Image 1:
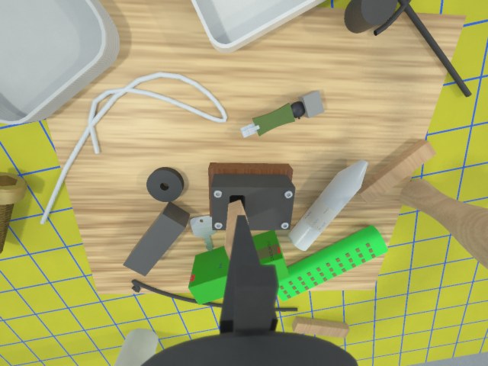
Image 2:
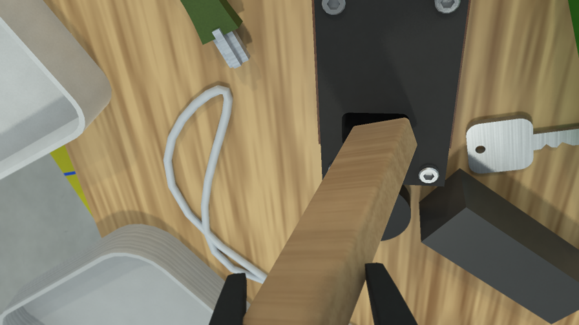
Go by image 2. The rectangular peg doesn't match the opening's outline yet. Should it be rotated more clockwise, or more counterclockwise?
It should be rotated more clockwise.
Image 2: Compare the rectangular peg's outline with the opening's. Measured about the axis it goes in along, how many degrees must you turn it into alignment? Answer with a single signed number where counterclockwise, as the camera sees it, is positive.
-20.3 degrees
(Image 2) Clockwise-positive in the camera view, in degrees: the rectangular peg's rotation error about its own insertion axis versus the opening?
-20.3°
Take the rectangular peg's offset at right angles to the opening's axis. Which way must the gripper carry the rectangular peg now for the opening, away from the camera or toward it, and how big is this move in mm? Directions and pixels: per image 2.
Away from the camera, 0.6 mm.
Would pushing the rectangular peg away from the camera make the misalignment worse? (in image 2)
No
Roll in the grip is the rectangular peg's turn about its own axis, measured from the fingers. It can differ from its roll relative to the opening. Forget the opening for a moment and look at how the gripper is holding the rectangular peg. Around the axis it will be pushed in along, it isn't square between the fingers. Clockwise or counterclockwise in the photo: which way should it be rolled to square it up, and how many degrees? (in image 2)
clockwise, 20.5 degrees
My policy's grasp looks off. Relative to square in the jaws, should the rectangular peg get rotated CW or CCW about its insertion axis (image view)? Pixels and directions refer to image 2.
CW
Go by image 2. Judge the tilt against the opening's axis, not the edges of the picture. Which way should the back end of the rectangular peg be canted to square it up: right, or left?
It should be canted right.
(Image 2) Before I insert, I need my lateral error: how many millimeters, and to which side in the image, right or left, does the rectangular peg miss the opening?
3.0 mm, right
